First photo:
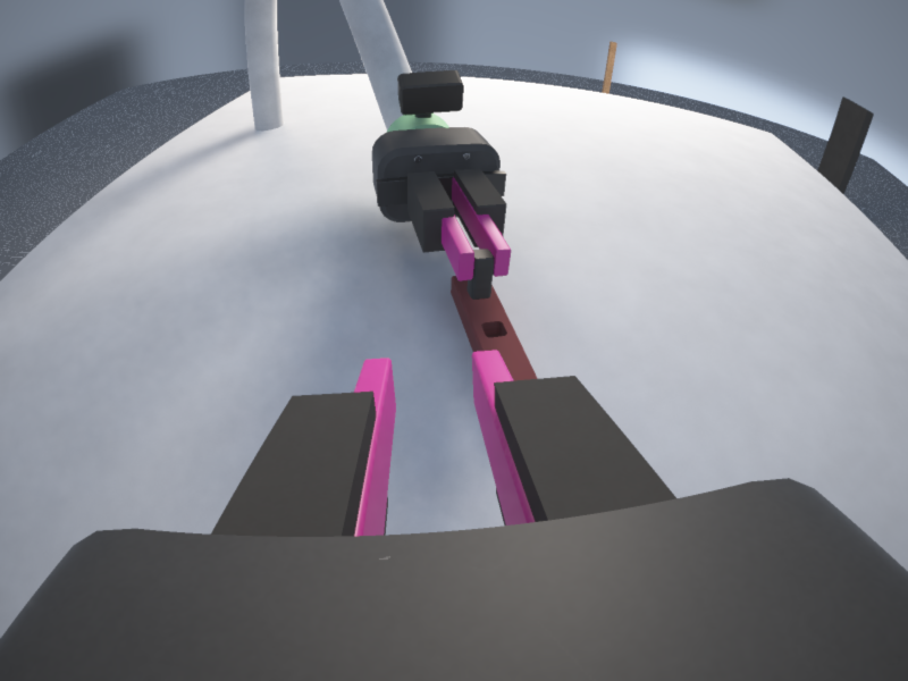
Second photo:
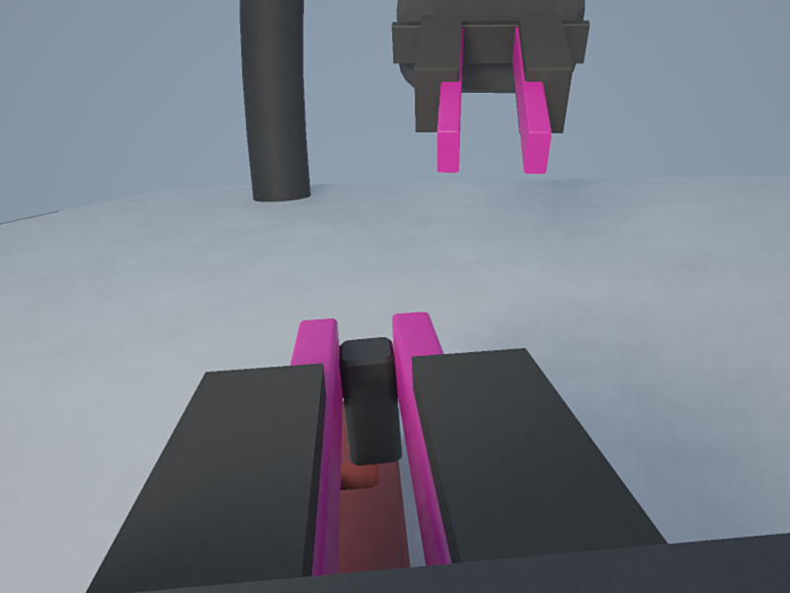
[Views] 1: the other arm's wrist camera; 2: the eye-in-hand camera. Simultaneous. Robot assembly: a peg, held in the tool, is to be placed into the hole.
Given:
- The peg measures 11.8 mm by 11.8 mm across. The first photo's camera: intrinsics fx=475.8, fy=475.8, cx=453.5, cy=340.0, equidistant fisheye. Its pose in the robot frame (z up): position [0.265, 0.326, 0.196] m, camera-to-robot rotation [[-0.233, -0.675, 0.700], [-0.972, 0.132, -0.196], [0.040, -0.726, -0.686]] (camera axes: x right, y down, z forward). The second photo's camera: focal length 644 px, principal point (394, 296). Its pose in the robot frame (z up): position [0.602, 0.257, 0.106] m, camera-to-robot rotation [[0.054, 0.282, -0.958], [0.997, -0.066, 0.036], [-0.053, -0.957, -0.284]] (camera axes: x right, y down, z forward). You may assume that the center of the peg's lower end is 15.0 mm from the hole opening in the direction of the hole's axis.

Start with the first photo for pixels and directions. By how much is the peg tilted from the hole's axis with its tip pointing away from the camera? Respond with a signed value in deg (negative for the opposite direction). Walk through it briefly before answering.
If it were straight, the peg would be seen about 52° from end-on
It's seen about 58° from end-on
Its upper end leans 58 - 52 = 6° away from the camera, so its tip points toward the camera
So: -6
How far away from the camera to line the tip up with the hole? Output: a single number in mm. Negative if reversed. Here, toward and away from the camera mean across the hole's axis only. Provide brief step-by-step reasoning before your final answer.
The first photo: tip at (478, 294), hole at (494, 329)
The second photo: tip at (375, 450), hole at (353, 475)
Let g be the gap along the axis, d the offset away from the first photo's camera, and s the offset to the right in the first photo
s ≈ -11.0 mm
In the first photo it looks 18.6 mm out along the axis: 0.75 g + 0.66 d + 0.02 s = 18.6
In the second photo it looks 4.9 mm out along the axis: 0.85 g - 0.48 d + 0.21 s = 4.9
Solving: g = 15.0 mm, d = 11.5 mm
So: -11.5
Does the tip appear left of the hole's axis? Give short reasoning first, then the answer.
Tip at (478, 294), hole at (494, 329)
Gap along the axis ≈ 15.0 mm
Pushed straight in, it lands at (476, 314)
Its miss has a component of 18.9 px left
Scale that way ≈ 1.71 px/mm
Offset = 18.9 / 1.71 = 11.1 mm
So: yes
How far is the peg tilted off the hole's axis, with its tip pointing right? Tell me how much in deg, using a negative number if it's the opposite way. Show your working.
Tip at (478, 294)
20 mm back along its center line: (481, 263)
If it were straight, that would be at (481, 265)
The difference has a component of 0.4 px left
At about 1.83 px/mm, that's 0.4 / 1.83 = 0.2 mm
Its upper end leans asin(0.2 / 20) = 1° that way, so its tip points right
So: 1
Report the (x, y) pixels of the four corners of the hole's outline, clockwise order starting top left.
(480, 323), (501, 320), (508, 335), (486, 338)
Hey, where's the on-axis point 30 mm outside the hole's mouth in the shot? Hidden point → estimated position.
(499, 287)
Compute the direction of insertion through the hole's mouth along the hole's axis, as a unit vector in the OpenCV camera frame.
[-0.04, 0.73, 0.69]
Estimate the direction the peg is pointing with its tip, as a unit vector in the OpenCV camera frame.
[-0.04, 0.79, 0.61]
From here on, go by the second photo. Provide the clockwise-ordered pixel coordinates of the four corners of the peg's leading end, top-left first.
(353, 440), (396, 436), (399, 461), (354, 466)
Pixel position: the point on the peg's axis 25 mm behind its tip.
(366, 354)
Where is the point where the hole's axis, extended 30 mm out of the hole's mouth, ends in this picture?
(344, 367)
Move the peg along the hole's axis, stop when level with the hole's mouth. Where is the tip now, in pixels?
(379, 506)
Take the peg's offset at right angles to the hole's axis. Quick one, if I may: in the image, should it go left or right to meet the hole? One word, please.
left
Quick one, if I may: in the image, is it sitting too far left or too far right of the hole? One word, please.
right
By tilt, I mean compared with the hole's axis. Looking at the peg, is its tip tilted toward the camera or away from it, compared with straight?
away
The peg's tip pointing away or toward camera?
away
